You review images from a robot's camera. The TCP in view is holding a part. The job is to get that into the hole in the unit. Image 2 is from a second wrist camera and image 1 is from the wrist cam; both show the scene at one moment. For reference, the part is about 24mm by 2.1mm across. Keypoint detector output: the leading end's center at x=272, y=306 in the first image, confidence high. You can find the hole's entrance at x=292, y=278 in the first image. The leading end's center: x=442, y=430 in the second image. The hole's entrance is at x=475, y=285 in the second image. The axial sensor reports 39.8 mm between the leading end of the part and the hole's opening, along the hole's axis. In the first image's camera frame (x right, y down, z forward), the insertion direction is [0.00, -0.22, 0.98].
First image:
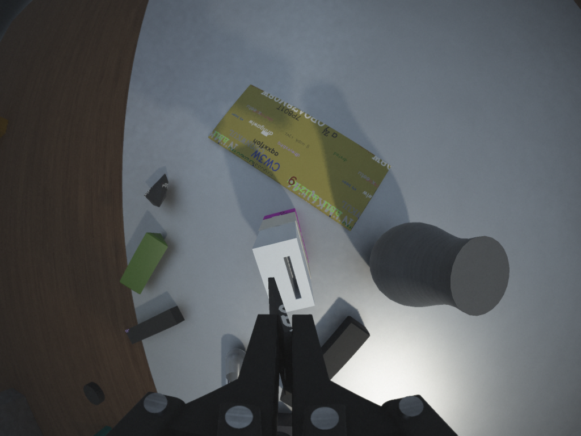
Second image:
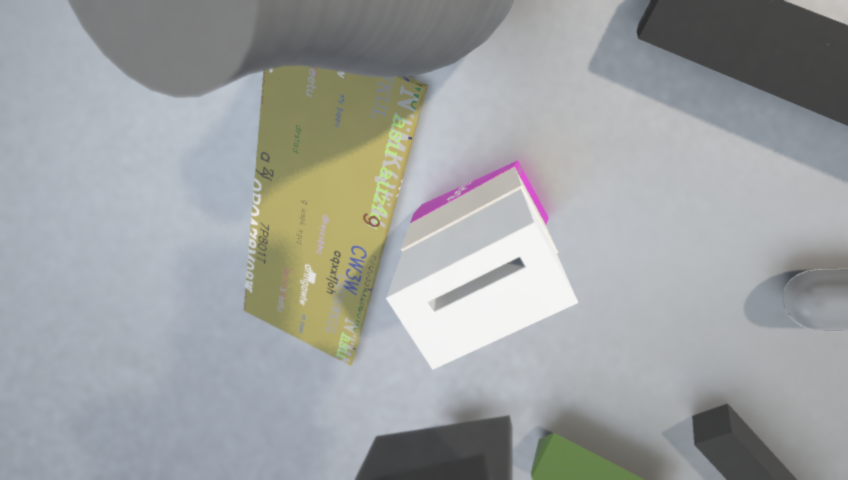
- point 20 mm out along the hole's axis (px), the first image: x=293, y=298
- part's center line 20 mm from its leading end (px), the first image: x=281, y=339
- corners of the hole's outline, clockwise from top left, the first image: x=283, y=257, x=289, y=256, x=301, y=298, x=295, y=299
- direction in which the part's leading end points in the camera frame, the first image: [-0.19, -0.18, 0.96]
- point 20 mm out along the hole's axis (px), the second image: x=476, y=326
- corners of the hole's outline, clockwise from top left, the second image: x=427, y=302, x=519, y=256, x=525, y=267, x=433, y=312
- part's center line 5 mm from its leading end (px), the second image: x=438, y=446
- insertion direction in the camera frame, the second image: [0.08, -0.33, 0.94]
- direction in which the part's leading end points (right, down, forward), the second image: [0.17, -0.15, 0.97]
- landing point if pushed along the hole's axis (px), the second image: x=450, y=321
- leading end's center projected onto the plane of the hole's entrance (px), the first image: x=277, y=264
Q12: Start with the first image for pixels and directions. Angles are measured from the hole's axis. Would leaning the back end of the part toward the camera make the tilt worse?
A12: Yes
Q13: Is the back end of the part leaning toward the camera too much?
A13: Yes
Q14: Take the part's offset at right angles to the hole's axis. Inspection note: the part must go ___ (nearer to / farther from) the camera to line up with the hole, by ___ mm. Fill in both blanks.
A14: Farther from, 8 mm
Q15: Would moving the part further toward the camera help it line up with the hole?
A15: No
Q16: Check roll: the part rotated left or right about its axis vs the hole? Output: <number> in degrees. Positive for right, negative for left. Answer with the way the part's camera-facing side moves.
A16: +14.8
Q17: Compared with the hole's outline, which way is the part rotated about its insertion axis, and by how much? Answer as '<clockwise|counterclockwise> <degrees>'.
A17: clockwise 14.8
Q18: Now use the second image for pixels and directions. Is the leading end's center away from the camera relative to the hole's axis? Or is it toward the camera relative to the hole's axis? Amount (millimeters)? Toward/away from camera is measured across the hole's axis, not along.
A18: 10 mm away
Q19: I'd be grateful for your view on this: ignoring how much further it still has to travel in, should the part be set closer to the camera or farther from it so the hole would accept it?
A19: closer
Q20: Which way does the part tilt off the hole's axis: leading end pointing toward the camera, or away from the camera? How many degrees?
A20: 10.2° away
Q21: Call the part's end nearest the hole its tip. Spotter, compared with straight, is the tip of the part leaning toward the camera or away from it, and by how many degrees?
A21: Away from the camera, 10.2°
